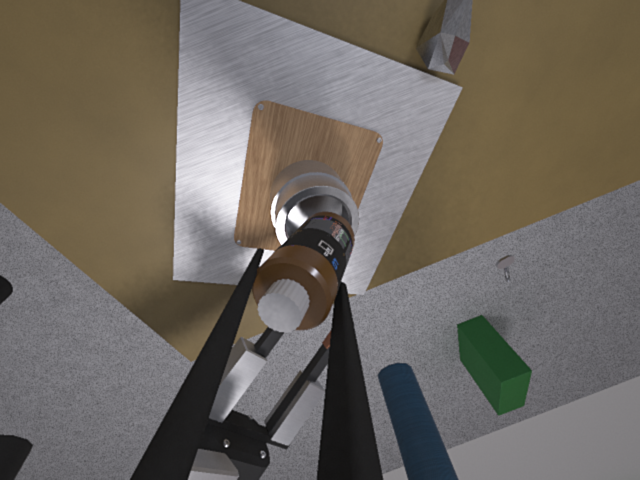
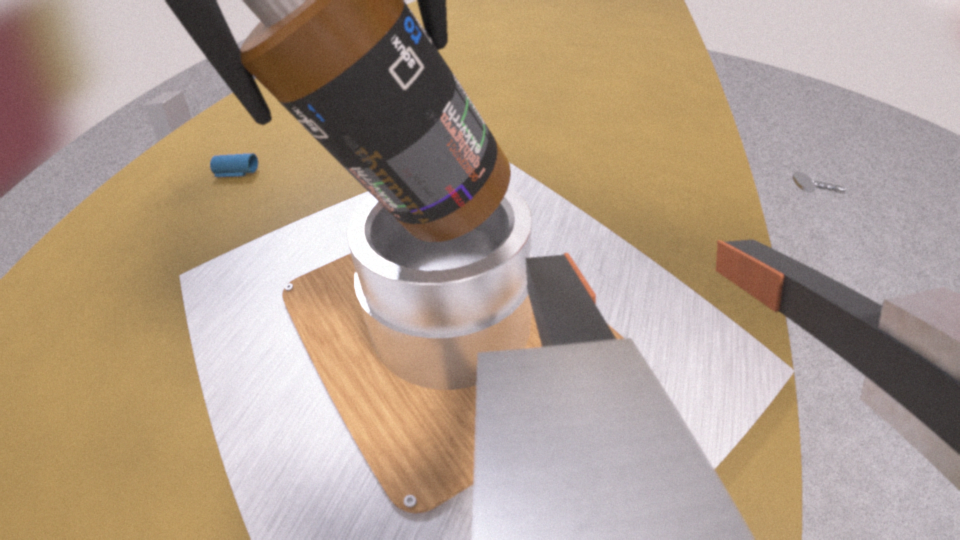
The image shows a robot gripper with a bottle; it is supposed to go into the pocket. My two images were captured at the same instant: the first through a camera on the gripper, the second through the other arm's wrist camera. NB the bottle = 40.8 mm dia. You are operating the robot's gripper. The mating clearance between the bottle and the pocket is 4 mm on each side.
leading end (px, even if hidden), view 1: (327, 237)
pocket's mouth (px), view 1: (318, 226)
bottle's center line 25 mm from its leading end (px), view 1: (319, 250)
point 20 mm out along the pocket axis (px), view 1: (324, 240)
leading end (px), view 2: (457, 193)
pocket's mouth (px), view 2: (438, 218)
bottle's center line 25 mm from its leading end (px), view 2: (417, 144)
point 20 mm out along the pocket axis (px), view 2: (433, 168)
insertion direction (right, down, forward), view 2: [0.03, 0.73, 0.68]
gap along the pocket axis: 9.3 mm
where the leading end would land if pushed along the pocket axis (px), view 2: (458, 216)
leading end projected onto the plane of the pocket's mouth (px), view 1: (325, 230)
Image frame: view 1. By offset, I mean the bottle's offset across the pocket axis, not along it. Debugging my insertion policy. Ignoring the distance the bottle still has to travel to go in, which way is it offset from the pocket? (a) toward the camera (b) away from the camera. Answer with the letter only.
b
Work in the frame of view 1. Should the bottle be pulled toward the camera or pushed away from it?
pulled
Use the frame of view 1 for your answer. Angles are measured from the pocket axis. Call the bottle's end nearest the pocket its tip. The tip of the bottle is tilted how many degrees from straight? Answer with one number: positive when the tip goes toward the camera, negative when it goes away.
-19.8°
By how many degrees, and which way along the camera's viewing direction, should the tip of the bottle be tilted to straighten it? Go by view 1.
19.8° toward the camera
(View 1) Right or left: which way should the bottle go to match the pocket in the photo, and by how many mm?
Left, 3.3 mm
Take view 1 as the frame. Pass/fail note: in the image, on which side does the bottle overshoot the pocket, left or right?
Right
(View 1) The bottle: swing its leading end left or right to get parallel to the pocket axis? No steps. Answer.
left
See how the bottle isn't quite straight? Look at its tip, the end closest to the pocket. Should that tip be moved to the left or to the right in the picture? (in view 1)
Left
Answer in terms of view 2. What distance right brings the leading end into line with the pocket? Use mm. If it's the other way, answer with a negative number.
-7.1
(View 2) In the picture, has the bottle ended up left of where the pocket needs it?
No
